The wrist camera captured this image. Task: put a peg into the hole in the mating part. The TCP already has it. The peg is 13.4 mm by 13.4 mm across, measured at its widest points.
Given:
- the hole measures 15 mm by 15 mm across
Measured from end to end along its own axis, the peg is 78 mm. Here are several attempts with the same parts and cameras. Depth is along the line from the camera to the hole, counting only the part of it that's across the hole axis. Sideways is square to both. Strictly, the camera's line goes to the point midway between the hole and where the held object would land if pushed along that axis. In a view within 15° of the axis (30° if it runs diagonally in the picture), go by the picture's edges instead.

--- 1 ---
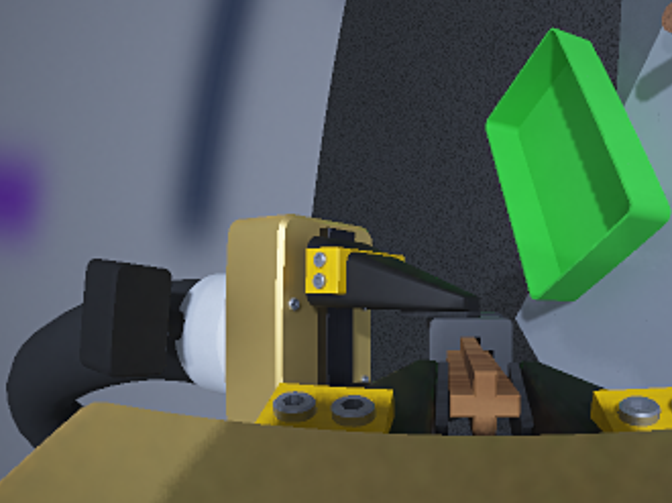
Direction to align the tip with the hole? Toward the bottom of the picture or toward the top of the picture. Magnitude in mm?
down, 1 mm

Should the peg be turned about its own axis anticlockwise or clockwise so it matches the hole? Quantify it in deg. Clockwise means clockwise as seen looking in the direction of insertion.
anticlockwise, 1 degree

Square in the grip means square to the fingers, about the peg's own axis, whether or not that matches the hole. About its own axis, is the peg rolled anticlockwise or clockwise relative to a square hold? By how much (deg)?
0 degrees

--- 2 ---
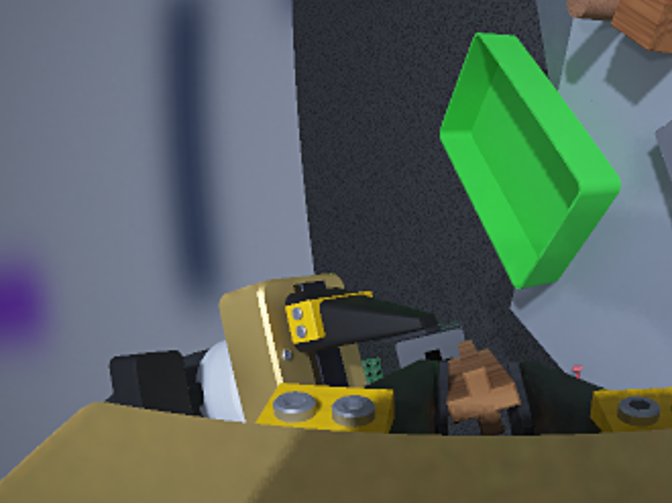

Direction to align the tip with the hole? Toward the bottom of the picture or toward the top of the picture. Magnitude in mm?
down, 8 mm

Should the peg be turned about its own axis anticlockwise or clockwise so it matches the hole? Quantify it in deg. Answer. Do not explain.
clockwise, 3 degrees

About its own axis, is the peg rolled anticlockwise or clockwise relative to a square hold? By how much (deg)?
anticlockwise, 18 degrees

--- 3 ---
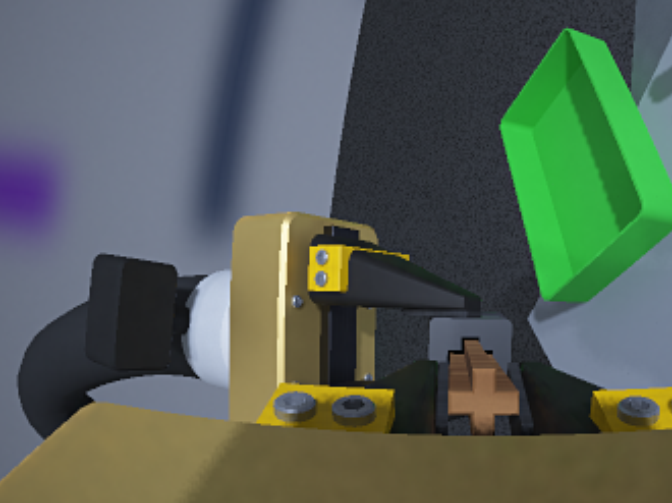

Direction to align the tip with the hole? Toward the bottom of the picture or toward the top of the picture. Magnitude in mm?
0 mm

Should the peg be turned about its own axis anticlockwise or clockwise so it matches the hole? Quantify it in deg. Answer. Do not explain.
0 degrees

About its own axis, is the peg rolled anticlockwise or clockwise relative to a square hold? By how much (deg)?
0 degrees

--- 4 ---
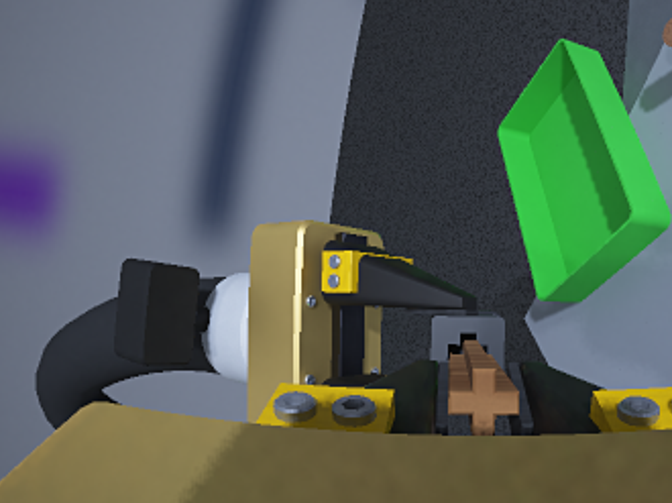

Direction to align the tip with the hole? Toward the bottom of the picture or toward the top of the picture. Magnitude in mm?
0 mm

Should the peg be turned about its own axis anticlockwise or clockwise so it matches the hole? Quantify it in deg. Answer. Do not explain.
0 degrees

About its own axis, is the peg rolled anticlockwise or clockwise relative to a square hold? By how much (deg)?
0 degrees

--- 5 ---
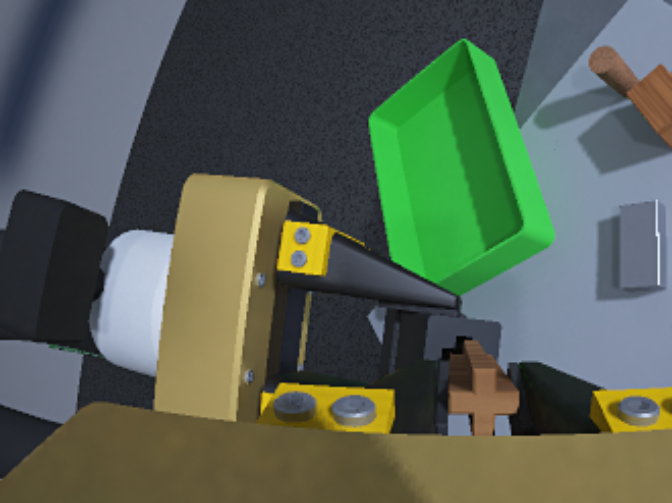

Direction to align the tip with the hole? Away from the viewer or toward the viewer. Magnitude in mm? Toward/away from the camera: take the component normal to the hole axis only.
0 mm

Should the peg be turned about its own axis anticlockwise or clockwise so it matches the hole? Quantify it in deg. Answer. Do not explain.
clockwise, 6 degrees

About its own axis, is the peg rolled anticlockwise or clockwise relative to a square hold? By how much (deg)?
0 degrees

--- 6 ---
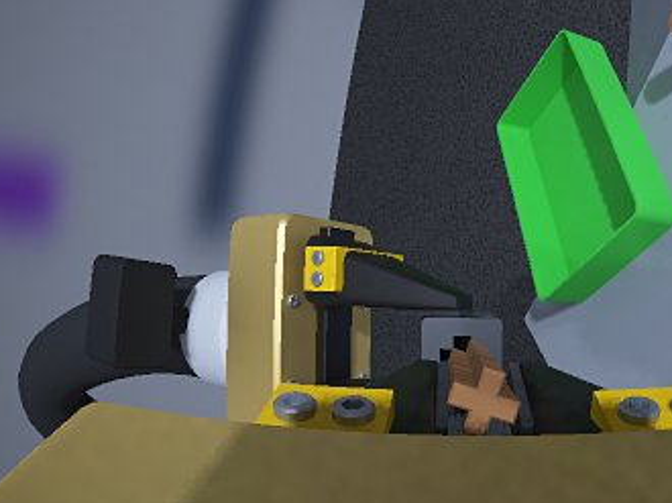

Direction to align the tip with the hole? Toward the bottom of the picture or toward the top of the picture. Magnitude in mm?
0 mm

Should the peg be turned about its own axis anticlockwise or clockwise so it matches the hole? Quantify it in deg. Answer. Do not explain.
anticlockwise, 17 degrees

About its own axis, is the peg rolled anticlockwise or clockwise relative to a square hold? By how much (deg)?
clockwise, 17 degrees

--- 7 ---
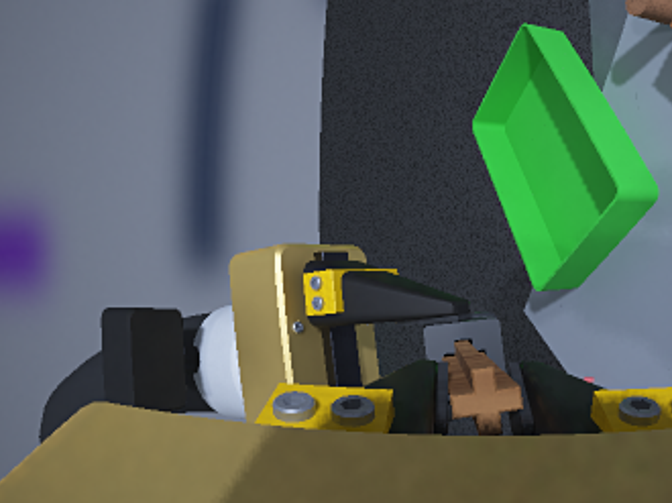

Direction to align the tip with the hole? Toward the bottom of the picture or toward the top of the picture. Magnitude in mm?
down, 1 mm

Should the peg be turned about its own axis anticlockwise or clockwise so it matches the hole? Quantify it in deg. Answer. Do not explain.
clockwise, 1 degree

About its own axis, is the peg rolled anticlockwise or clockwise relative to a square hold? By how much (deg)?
anticlockwise, 8 degrees

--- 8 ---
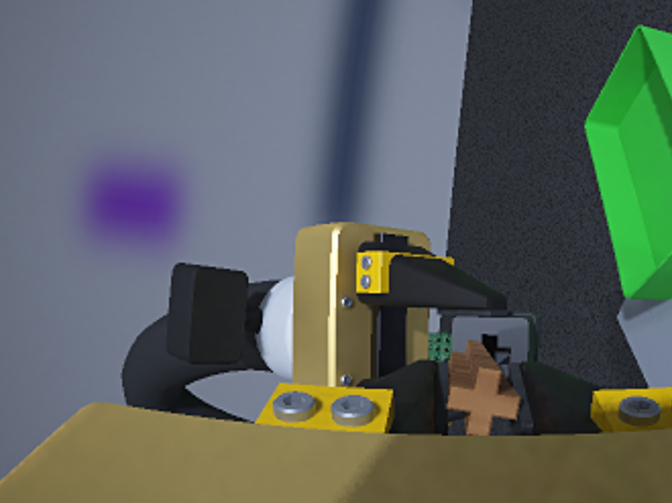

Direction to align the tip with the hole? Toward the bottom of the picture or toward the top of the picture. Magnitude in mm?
0 mm

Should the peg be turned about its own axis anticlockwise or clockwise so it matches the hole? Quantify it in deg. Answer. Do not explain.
anticlockwise, 9 degrees

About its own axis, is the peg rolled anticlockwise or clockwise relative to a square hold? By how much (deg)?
clockwise, 9 degrees
